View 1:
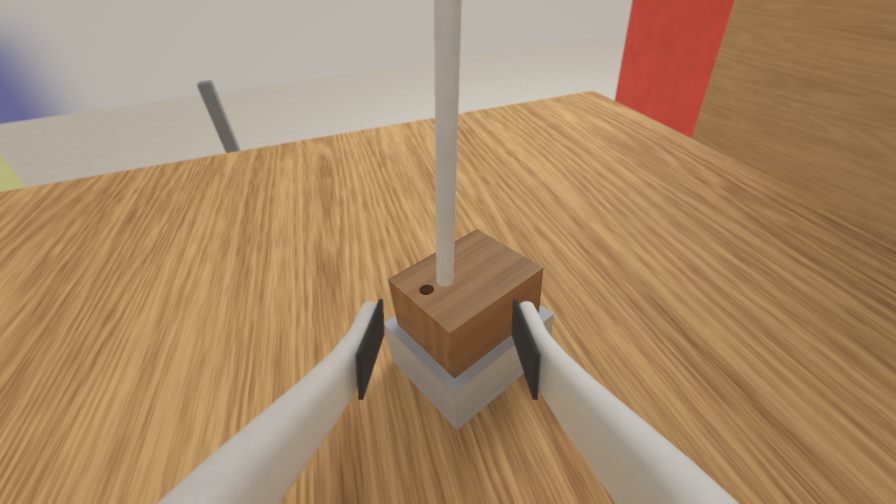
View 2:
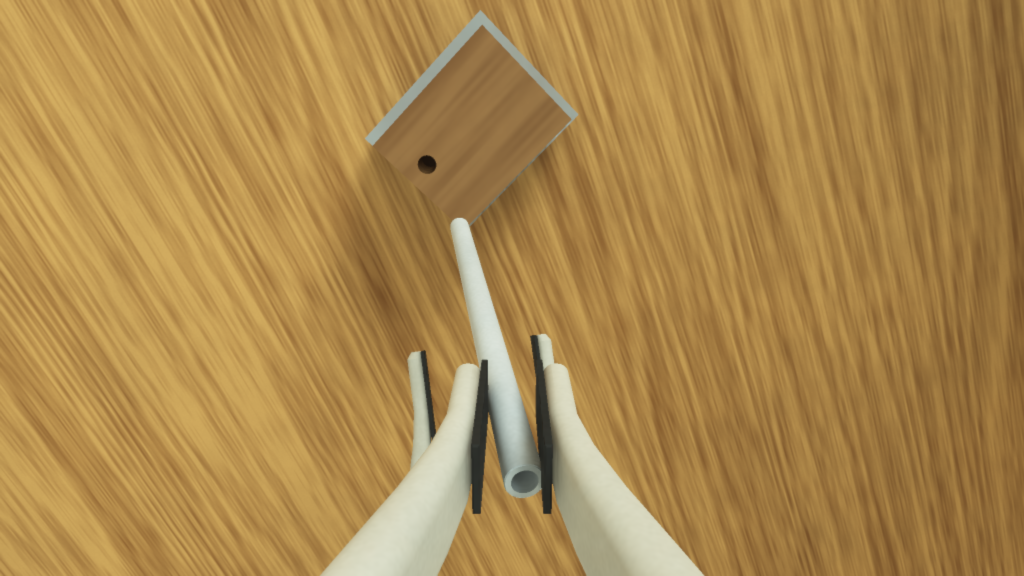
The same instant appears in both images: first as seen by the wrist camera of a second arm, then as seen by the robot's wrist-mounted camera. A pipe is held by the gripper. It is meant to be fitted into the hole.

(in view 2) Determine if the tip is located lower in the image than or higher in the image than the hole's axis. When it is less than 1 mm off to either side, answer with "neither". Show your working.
Tip at (459, 226), hole at (427, 164)
Gap along the axis ≈ 21.2 mm
Pushed straight in, it lands at (460, 213)
Its miss has a component of 49.2 px toward the bottom of the picture
Scale that way ≈ 2.83 px/mm
Offset = 49.2 / 2.83 = 17.4 mm
Answer: Lower
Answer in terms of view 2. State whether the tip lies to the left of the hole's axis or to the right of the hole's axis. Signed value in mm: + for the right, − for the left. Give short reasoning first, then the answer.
Tip at (459, 226), hole at (427, 164)
Gap along the axis ≈ 21.2 mm
Pushed straight in, it lands at (460, 213)
Its miss has a component of 31.7 px to the right
Scale that way ≈ 2.85 px/mm
Offset = 31.7 / 2.85 = 11.1 mm
Answer: +11.1
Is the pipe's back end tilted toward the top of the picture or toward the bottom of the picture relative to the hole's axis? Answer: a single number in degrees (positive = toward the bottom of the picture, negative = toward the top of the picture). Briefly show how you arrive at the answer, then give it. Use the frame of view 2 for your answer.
Tip at (459, 226)
50 mm back along its center line: (474, 284)
If it were straight, that would be at (456, 271)
The difference has a component of 13.4 px toward the bottom of the picture
At about 3.8 px/mm, that's 13.4 / 3.8 = 3.5 mm
Its back end leans asin(3.5 / 50) = 4° that way, so its tip points toward the top of the picture
Answer: +4
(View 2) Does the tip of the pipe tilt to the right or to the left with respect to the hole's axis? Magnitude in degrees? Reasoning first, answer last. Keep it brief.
Tip at (459, 226)
50 mm back along its center line: (474, 284)
If it were straight, that would be at (456, 271)
The difference has a component of 17.8 px to the right
At about 3.99 px/mm, that's 17.8 / 3.99 = 4.5 mm
Its back end leans asin(4.5 / 50) = 5° that way, so its tip points to the left
Answer: 5 deg left
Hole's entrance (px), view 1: (426, 289)
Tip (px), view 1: (444, 280)
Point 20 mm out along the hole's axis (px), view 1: (421, 252)
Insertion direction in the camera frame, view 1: [0.07, 0.79, 0.61]
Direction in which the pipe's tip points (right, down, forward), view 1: [-0.01, 0.74, 0.68]
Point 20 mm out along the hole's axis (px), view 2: (422, 172)
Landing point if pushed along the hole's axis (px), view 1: (448, 320)
